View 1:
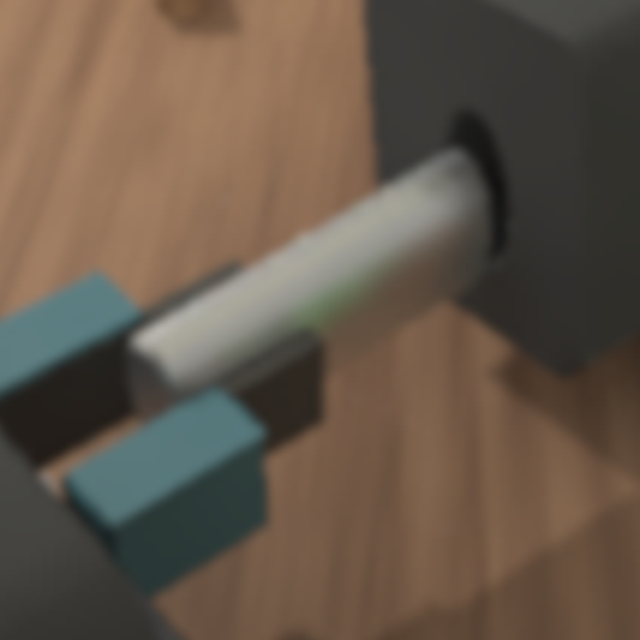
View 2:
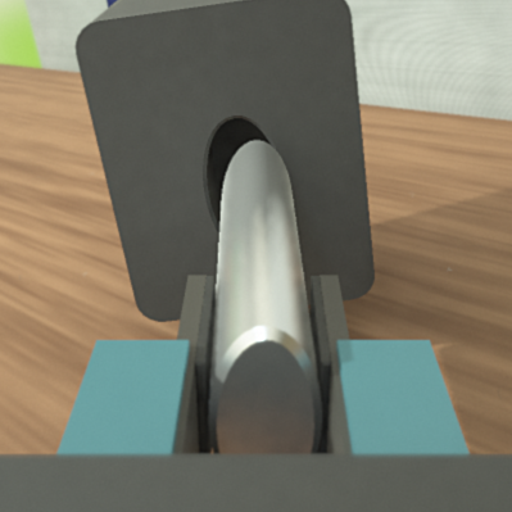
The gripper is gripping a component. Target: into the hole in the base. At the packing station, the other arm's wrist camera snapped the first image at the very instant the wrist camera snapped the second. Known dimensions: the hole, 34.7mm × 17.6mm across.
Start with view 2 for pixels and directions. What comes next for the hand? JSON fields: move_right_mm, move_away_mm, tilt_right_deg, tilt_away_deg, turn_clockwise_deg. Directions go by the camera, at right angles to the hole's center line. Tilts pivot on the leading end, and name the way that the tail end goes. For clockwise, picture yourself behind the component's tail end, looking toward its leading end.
{"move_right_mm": -2.7, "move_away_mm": -1.9, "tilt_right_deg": -2, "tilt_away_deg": -2, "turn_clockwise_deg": -8}
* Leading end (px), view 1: (464, 217)
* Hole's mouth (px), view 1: (475, 191)
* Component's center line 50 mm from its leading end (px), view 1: (256, 347)
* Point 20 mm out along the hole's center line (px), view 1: (395, 235)
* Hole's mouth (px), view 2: (245, 190)
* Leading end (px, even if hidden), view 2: (257, 206)
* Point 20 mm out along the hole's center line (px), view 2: (243, 227)
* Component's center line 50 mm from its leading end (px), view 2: (262, 337)
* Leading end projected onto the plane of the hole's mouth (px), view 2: (257, 198)
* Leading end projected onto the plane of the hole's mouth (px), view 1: (484, 207)
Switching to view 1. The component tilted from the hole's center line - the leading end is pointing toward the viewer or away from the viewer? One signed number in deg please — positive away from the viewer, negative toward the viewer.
-0.8
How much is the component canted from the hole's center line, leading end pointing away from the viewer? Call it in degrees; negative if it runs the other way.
-0.8
